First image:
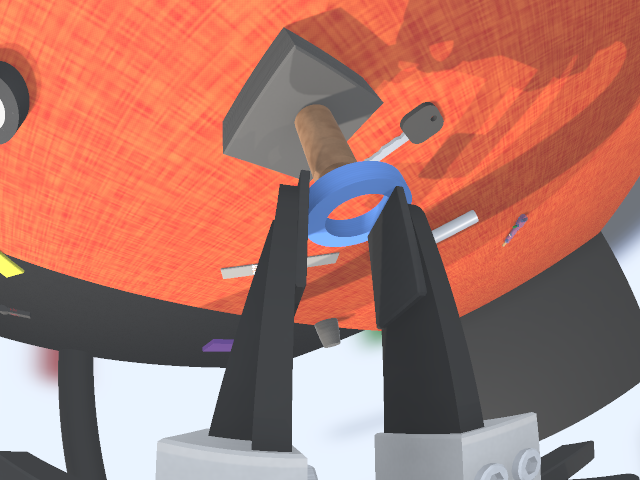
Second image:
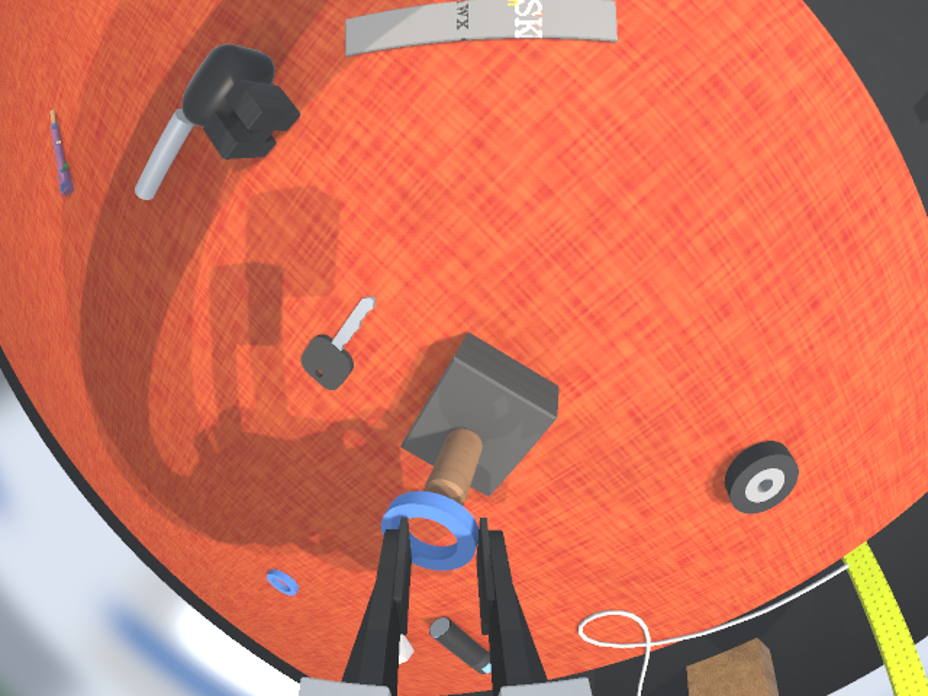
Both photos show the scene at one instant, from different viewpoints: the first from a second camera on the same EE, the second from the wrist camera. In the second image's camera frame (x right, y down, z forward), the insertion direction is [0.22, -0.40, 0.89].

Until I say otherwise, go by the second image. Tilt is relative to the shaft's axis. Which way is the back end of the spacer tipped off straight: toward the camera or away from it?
The back end is tipped toward the camera.

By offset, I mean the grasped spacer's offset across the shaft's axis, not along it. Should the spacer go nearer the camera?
Yes

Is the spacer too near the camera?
No
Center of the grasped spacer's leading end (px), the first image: [352, 199]
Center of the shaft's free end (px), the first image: [338, 176]
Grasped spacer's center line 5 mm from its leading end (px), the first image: [359, 214]
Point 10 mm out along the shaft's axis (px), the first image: [348, 202]
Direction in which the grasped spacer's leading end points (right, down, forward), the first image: [-0.25, -0.84, 0.48]
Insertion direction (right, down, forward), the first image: [-0.25, -0.82, 0.51]
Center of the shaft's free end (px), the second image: [443, 498]
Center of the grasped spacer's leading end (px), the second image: [432, 526]
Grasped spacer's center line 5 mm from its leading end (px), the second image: [427, 537]
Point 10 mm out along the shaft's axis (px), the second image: [434, 520]
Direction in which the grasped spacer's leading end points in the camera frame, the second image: [0.22, -0.36, 0.90]
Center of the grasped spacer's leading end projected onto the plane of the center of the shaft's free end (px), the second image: [442, 502]
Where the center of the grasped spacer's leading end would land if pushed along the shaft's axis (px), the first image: [340, 171]

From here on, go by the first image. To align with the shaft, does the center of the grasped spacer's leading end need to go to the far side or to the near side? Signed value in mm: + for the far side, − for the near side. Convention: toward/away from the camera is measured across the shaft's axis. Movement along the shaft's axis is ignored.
1.5
